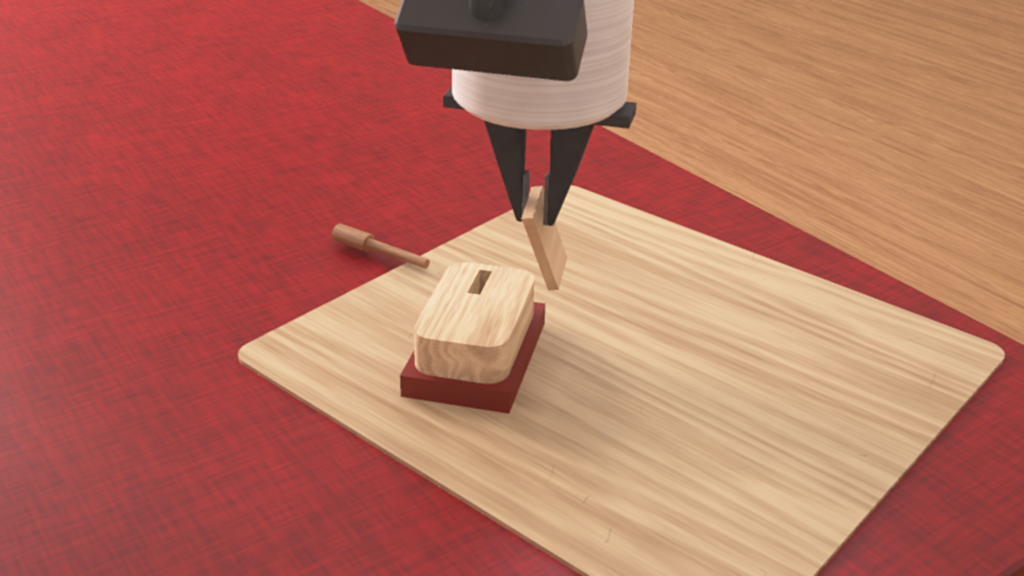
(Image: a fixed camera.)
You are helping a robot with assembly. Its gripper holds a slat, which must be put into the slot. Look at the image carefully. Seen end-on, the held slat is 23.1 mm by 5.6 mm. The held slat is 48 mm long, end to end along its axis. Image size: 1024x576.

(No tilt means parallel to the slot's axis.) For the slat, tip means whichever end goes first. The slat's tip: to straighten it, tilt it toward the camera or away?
Toward, by 13°.

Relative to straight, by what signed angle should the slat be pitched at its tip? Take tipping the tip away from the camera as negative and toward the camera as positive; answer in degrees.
+13°

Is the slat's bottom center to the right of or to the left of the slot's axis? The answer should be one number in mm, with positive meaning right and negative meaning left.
39.1

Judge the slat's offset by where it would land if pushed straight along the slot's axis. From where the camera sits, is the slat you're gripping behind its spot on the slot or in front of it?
Behind

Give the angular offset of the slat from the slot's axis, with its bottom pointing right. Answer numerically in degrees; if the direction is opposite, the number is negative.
17

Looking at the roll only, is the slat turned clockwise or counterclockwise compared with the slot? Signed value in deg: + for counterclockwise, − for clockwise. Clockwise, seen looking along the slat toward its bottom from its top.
-2
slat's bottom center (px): (557,274)
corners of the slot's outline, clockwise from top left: (479,269), (492,271), (480,294), (466,293)
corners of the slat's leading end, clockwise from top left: (557,258), (567,257), (558,290), (548,290)
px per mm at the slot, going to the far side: 1.0
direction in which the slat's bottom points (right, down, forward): [0.28, 0.70, 0.66]
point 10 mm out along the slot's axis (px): (479,264)
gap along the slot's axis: 3.8 mm
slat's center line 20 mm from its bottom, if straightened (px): (559,239)
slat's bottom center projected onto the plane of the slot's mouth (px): (557,280)
